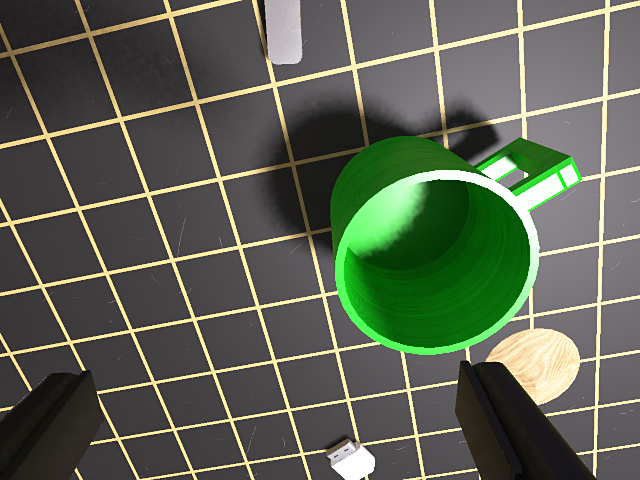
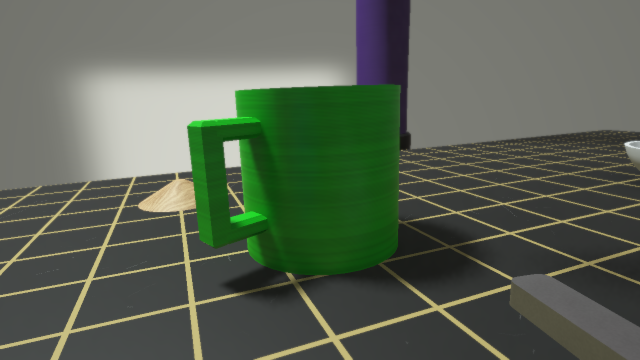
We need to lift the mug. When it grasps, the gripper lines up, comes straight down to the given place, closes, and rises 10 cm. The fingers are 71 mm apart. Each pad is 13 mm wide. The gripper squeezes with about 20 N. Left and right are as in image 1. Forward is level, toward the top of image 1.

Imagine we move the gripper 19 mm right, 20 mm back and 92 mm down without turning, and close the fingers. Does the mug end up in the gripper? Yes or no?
No
